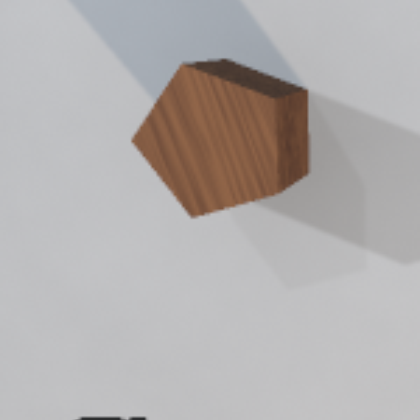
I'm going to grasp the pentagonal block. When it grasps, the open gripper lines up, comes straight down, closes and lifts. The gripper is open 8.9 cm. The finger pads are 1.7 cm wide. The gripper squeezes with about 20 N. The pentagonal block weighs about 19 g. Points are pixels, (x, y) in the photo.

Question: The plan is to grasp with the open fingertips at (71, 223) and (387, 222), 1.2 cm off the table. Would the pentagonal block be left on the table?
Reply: Yes.
